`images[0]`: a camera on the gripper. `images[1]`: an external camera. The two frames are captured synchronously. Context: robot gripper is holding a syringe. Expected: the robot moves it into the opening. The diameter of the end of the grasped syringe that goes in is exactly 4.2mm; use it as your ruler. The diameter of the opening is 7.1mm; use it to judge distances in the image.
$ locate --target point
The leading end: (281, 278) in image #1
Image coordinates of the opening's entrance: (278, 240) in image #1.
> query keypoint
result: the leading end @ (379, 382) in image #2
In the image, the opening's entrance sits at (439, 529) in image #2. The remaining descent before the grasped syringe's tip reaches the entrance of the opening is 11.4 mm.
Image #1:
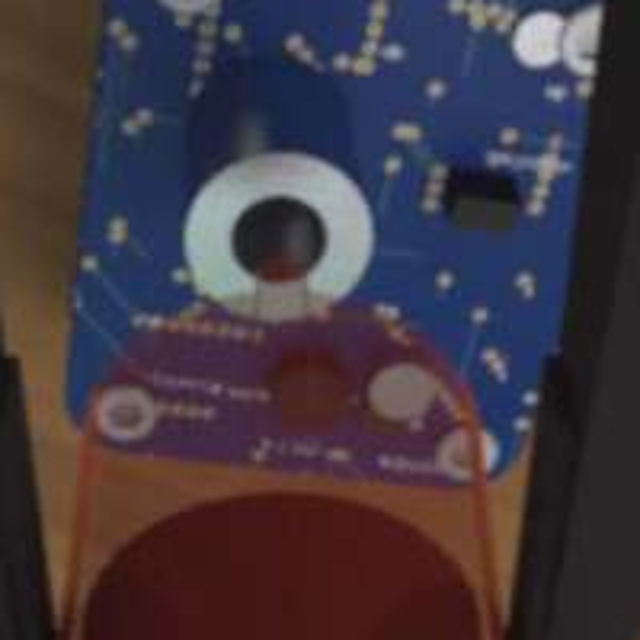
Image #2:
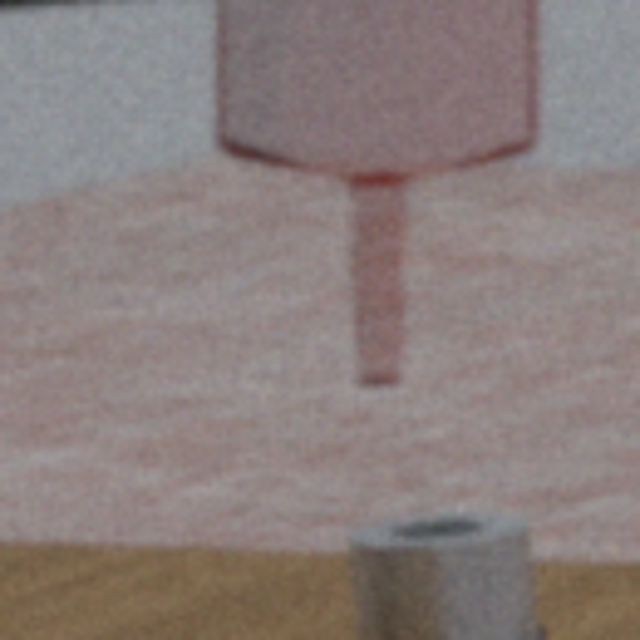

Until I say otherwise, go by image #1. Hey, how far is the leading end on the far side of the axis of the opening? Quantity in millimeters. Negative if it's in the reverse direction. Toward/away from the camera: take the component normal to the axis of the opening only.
-4

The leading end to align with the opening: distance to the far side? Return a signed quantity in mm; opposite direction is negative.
4

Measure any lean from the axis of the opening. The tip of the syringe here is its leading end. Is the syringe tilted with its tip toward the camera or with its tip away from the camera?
It's tilted 3.7° with its tip toward the camera.

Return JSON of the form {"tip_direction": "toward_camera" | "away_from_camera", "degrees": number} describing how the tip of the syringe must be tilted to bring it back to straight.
{"tip_direction": "away_from_camera", "degrees": 3.7}

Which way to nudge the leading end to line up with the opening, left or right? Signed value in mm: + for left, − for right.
0

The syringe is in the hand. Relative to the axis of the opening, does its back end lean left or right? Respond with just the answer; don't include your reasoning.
left
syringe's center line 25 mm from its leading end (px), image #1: (281, 536)
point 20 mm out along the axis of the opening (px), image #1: (294, 398)
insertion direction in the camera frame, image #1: [-0.05, -0.69, 0.72]
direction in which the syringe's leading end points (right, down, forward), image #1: [0.00, -0.74, 0.67]
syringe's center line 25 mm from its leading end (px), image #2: (377, 50)
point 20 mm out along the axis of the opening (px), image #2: (420, 263)
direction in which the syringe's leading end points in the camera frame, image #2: [-0.01, 0.99, 0.14]
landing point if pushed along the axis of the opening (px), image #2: (390, 533)
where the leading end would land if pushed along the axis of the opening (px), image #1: (273, 194)

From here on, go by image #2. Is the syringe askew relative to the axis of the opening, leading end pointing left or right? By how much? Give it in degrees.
left, 3.7 degrees

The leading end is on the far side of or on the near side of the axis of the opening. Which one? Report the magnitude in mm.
0 mm
